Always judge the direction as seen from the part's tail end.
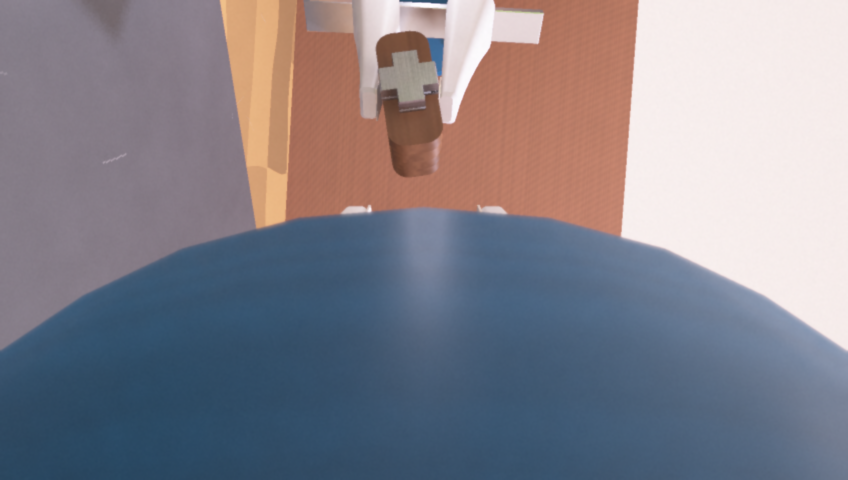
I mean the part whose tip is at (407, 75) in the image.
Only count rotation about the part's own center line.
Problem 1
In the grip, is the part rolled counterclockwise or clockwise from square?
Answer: Clockwise
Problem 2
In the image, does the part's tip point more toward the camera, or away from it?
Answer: Toward
